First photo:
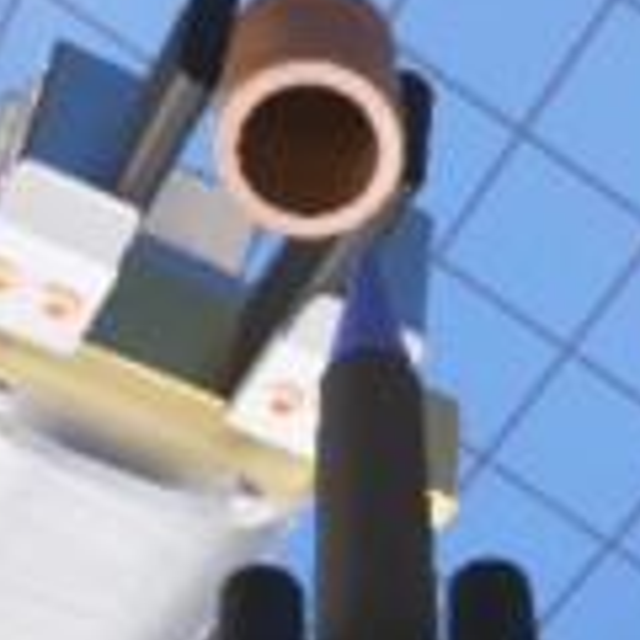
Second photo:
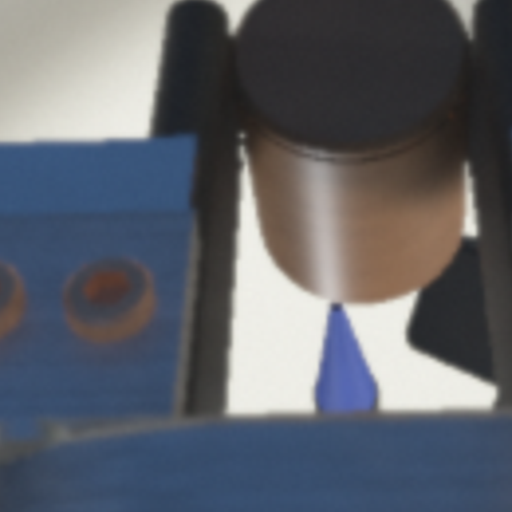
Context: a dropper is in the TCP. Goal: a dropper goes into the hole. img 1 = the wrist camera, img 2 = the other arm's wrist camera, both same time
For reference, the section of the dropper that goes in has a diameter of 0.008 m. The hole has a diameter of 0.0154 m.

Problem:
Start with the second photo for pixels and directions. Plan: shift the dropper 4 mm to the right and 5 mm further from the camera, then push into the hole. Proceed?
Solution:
No. That move goes the wrong way. Move the dropper 4 mm to the right and 5 mm nearer to the camera. Then slide it straight in.
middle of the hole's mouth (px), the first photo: [308, 151]
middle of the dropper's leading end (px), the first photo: [366, 255]
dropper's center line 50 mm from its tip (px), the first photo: [374, 578]
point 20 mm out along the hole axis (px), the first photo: [305, 236]
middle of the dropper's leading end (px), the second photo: [336, 305]
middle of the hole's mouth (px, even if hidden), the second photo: [361, 211]
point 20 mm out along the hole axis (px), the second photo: [368, 306]
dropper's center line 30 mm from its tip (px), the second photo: [348, 410]
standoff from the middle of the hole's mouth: 29 mm
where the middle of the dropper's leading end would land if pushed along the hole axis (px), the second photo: [320, 171]
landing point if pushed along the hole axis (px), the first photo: [363, 130]
